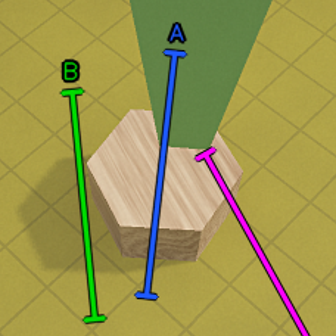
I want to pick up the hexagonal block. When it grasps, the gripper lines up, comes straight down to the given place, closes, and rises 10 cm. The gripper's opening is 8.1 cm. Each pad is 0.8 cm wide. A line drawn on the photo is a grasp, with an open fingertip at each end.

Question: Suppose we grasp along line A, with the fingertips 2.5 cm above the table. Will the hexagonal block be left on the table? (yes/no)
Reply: yes
